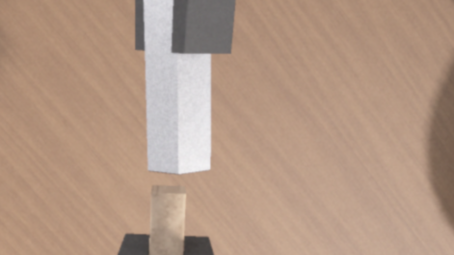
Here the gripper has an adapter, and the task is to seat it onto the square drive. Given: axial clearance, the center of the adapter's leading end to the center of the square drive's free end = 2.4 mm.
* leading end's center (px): (179, 167)
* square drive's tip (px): (168, 189)
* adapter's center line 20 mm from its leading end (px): (178, 63)
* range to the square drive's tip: 12.2 cm
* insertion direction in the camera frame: [-0.01, 0.96, 0.28]
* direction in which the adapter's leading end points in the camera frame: [0.04, 0.96, 0.29]
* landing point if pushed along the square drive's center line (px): (178, 179)
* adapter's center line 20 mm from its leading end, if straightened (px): (183, 63)

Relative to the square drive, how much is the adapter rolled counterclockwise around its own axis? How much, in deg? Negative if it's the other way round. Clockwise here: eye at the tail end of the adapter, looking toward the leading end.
-1

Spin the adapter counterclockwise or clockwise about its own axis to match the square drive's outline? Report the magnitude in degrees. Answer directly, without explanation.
counterclockwise, 1 degree

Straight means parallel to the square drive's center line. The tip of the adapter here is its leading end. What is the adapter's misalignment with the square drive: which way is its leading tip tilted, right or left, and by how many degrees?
Right, 3 degrees

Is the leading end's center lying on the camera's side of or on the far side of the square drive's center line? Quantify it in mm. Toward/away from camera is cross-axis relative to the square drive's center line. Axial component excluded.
far side, 8.7 mm

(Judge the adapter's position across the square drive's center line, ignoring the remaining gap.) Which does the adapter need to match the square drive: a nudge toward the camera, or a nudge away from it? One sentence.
It needs a nudge toward the camera.

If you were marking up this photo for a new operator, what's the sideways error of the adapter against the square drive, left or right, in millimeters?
Right, 1.9 mm
